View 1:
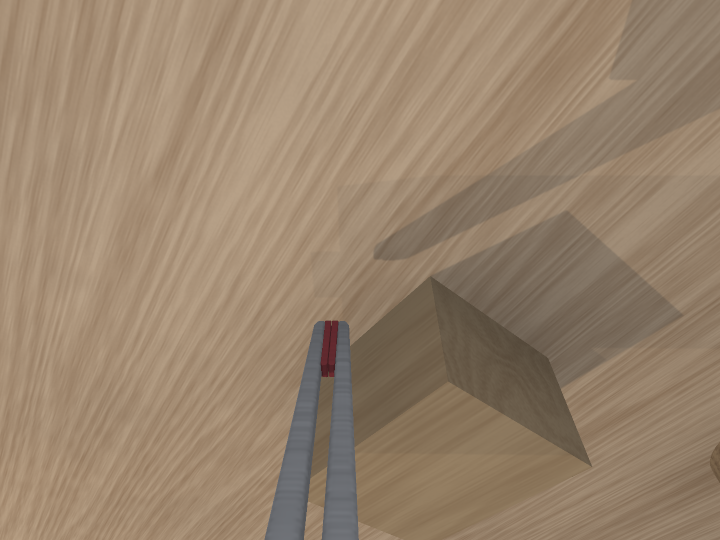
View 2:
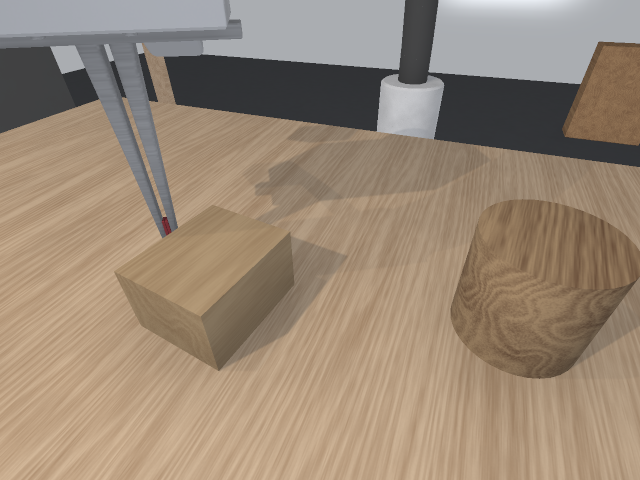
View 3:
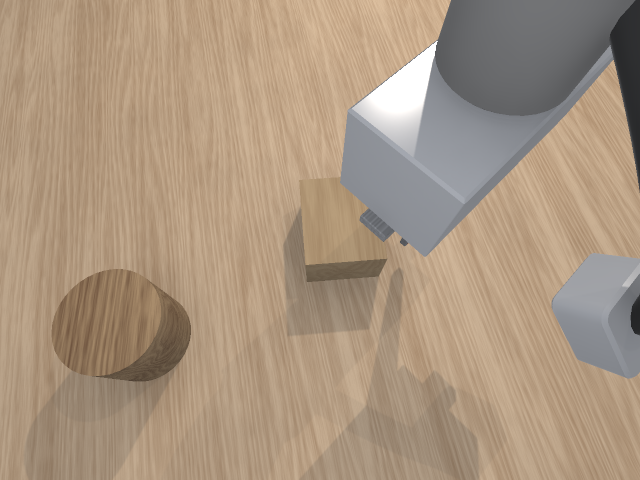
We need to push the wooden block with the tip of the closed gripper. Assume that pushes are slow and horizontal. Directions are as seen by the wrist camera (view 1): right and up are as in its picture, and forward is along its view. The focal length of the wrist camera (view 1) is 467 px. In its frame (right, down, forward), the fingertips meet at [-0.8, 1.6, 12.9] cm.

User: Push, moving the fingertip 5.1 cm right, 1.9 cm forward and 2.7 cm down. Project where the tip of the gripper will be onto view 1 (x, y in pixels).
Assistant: [495, 404]

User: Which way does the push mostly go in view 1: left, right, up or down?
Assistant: right

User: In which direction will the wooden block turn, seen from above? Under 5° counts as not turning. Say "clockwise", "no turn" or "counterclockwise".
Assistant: clockwise

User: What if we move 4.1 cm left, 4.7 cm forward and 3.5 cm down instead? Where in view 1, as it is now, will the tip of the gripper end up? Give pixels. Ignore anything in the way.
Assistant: [231, 403]

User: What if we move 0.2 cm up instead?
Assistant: [332, 319]

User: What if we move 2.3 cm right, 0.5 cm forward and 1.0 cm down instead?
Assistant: [412, 360]

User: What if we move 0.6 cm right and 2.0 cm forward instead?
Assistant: [354, 319]

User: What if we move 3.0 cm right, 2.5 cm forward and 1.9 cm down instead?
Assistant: [426, 373]
